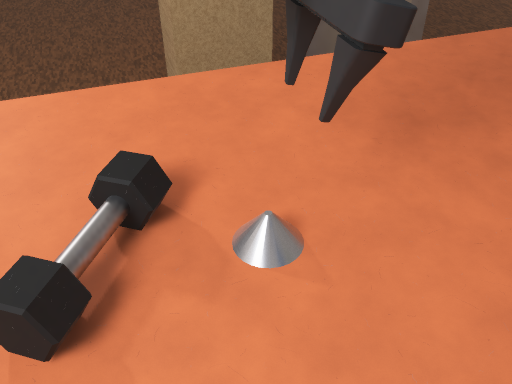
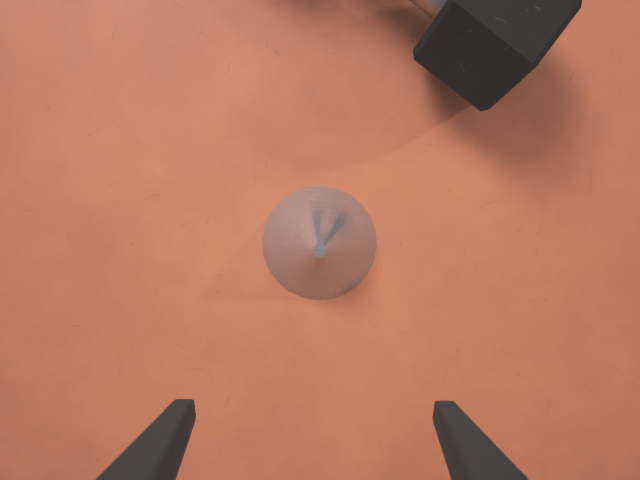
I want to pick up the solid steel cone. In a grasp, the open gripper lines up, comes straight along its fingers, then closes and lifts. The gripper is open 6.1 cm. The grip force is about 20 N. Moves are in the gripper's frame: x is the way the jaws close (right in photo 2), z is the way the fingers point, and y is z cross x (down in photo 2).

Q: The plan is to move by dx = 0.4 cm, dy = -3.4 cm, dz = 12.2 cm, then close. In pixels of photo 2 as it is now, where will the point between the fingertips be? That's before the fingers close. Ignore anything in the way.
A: (324, 179)

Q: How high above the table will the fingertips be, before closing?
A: 3.3 cm

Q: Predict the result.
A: The fingers miss it, and close on air.

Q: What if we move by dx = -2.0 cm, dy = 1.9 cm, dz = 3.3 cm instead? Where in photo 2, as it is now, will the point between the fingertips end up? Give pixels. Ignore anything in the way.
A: (256, 384)

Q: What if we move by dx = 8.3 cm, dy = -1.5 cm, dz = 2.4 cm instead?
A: (590, 311)

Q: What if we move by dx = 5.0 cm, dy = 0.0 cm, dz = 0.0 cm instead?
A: (510, 410)

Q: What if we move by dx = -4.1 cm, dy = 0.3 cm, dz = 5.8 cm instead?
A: (210, 307)

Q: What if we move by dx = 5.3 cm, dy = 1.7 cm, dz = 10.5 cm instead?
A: (420, 287)

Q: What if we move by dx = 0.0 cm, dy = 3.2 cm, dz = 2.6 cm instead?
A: (314, 431)

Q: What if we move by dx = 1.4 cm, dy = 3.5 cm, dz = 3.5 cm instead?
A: (352, 417)
